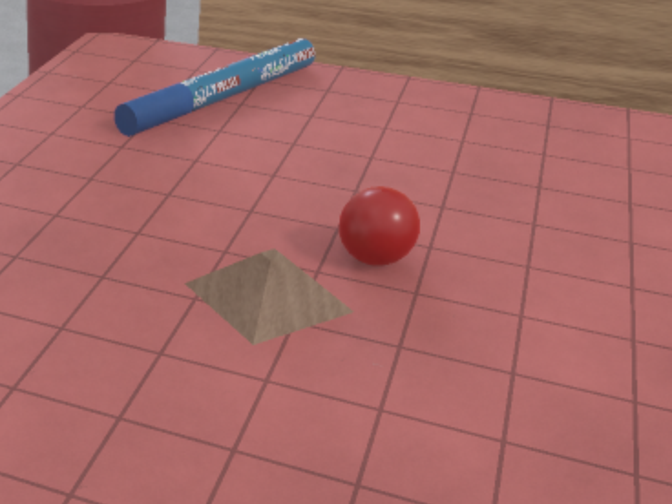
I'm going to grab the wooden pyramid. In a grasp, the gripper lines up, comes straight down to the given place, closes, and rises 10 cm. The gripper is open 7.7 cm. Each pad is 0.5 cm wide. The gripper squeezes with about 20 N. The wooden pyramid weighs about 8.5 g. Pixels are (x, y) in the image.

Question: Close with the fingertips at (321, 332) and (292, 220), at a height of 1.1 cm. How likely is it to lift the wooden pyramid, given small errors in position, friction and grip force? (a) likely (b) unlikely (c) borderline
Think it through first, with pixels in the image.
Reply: Way in: clear.
The fingers overlap it by 0.3 cm from their tips.
They meet a corner or a slope.
That's too steep for friction to hold.
Answer: b
